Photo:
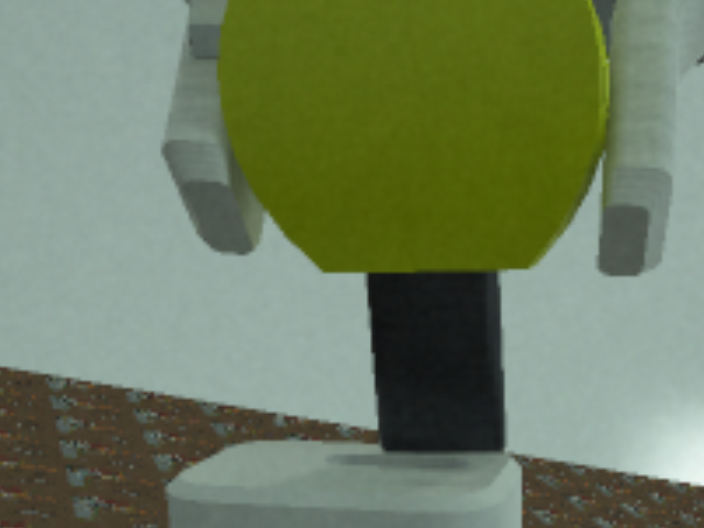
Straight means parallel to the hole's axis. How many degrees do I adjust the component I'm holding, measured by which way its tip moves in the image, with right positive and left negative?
-2°
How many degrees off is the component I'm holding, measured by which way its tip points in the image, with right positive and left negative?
2°
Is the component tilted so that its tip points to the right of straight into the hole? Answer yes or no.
yes
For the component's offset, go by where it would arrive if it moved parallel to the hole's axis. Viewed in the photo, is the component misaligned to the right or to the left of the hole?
Right
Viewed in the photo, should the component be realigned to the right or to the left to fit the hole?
Left
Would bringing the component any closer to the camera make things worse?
No
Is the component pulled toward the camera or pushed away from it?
pushed
